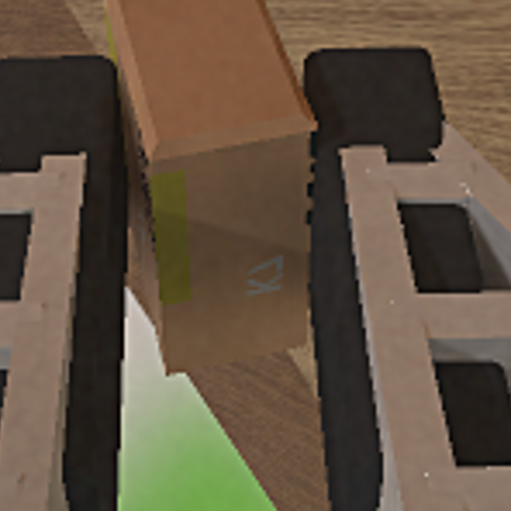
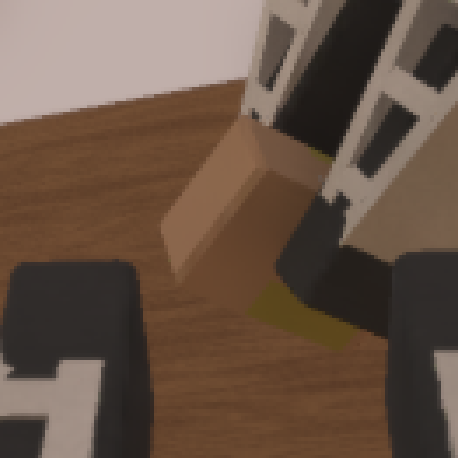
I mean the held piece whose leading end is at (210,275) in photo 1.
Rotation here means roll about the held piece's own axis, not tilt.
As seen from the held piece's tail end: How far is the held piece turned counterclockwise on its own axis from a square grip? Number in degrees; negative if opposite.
12
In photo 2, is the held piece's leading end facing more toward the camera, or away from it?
toward
